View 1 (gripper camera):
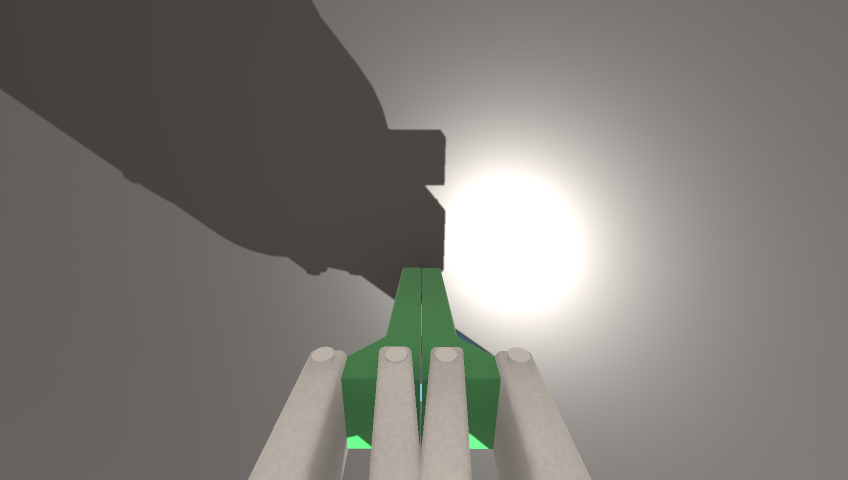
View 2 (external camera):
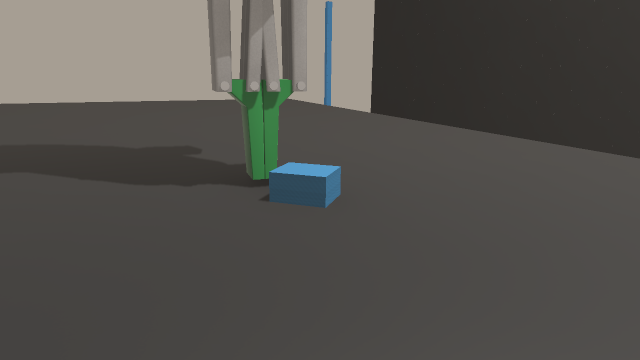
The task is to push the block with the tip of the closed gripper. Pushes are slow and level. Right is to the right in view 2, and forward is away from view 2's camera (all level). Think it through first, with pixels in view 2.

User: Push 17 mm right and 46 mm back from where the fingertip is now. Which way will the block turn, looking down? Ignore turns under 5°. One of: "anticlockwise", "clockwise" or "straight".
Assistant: Center of mass: [306, 183]
Path: [261, 175] to [283, 198]
Looking along the push, its line passes 15 mm right of the center of mass.
Pushing on the right turns it counterclockwise.
Answer: anticlockwise
